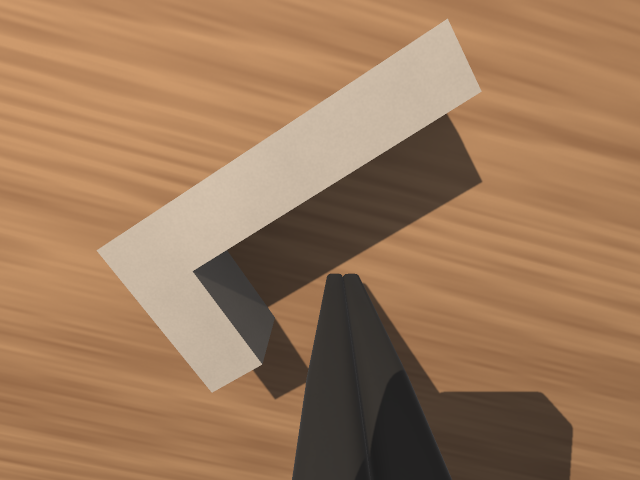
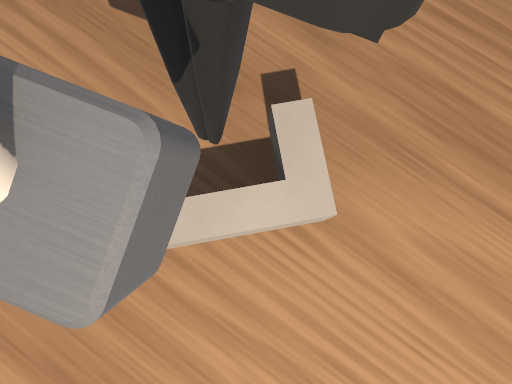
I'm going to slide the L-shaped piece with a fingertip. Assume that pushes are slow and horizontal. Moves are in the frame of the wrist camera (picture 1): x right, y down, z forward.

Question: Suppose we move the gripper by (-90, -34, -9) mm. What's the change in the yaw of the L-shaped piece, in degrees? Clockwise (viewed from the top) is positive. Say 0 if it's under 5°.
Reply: 44

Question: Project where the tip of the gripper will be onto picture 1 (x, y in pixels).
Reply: (93, 186)

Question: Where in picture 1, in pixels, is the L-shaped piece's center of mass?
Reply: (266, 209)

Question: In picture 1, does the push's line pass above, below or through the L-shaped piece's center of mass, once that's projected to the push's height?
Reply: Below it
